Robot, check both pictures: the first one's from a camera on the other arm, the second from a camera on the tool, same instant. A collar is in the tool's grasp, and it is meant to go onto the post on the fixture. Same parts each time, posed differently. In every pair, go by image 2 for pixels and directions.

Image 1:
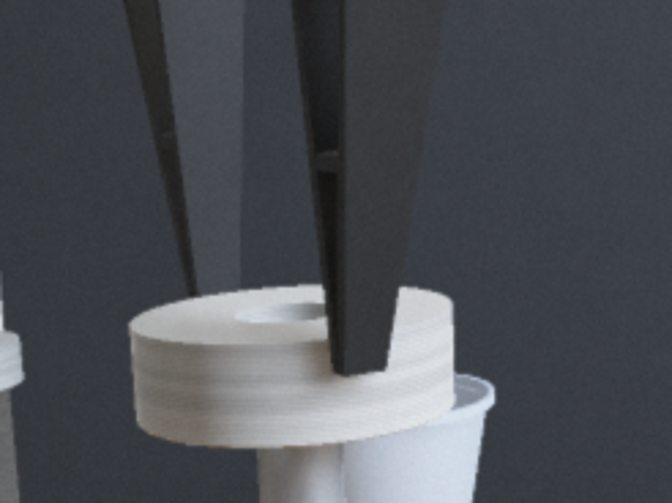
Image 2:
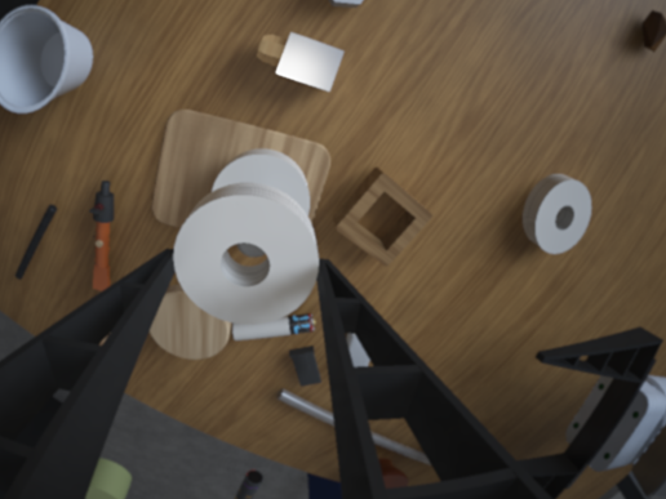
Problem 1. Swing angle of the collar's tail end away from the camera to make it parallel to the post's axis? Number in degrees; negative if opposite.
0
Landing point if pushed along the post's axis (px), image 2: (249, 243)
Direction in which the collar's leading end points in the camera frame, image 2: [0.00, -0.32, 0.95]

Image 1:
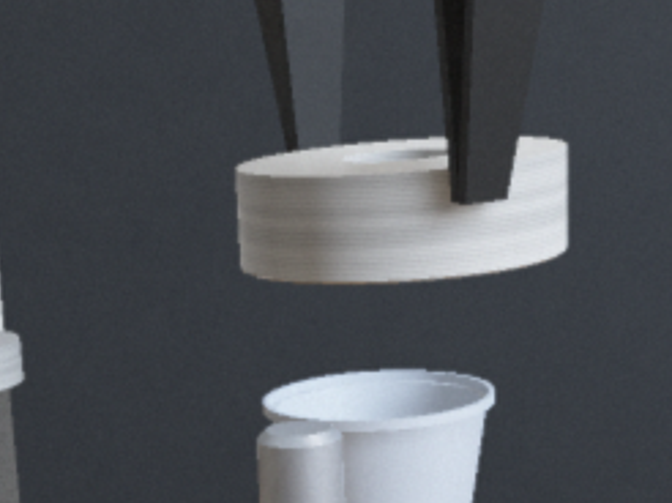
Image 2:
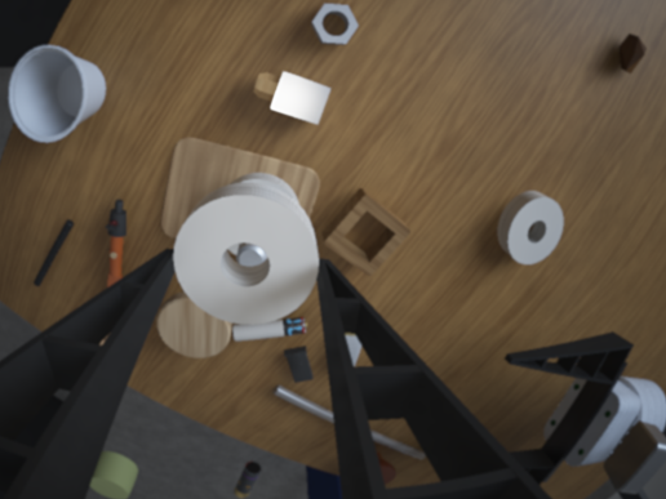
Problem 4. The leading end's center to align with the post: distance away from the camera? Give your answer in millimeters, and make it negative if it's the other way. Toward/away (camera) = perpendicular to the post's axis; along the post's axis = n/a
16.2
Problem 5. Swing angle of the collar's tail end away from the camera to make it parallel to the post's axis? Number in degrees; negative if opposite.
0
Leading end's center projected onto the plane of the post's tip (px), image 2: (253, 222)
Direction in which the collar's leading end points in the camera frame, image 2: [0.00, -0.32, 0.95]
